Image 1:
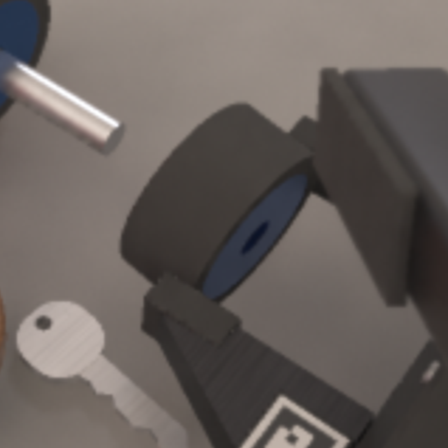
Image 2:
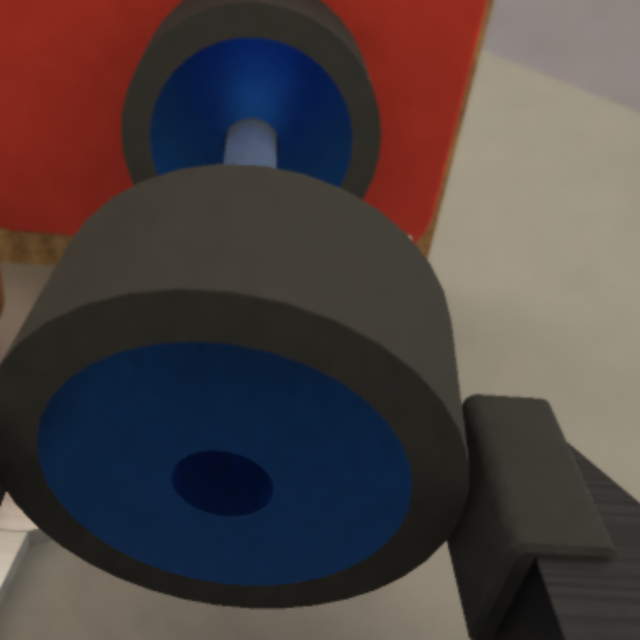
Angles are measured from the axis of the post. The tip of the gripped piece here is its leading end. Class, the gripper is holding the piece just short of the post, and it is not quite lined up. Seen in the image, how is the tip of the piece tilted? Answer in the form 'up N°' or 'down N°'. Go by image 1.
up 7°
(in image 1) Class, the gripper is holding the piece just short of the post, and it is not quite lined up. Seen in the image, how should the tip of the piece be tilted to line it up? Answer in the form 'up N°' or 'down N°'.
down 7°
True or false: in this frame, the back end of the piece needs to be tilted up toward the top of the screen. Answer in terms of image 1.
True
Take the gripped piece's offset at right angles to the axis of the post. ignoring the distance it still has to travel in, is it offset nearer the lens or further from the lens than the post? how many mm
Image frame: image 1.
further from the lens, 1.6 mm
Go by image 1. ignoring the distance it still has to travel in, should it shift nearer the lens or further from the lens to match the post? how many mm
nearer the lens, 1.6 mm
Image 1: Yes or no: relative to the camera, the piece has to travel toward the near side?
Yes
